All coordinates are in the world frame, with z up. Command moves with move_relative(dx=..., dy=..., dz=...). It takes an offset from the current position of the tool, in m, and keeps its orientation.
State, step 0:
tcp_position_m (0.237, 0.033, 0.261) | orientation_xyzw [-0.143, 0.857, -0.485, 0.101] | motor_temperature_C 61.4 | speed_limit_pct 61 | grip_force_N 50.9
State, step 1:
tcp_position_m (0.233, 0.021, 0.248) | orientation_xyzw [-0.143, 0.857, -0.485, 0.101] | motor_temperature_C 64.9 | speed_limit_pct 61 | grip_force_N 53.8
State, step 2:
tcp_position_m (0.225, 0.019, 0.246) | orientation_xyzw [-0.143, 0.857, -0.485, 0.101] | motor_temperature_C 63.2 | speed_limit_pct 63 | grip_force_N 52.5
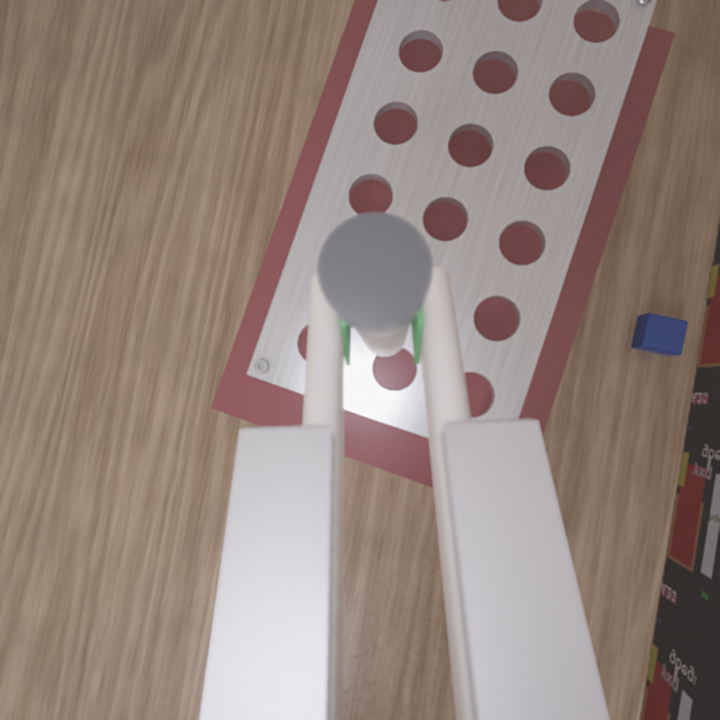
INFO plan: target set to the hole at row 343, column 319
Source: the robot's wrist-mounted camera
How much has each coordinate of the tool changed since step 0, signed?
(-0.012, -0.014, -0.015)

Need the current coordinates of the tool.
(0.225, 0.019, 0.246)
